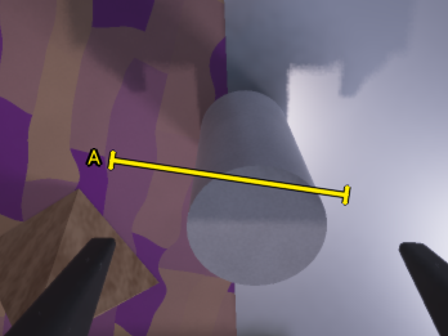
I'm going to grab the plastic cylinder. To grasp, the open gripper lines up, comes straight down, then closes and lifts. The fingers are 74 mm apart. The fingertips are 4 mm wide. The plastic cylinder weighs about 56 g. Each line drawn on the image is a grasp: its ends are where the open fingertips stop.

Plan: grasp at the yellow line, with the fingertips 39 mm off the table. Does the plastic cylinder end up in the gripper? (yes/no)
yes
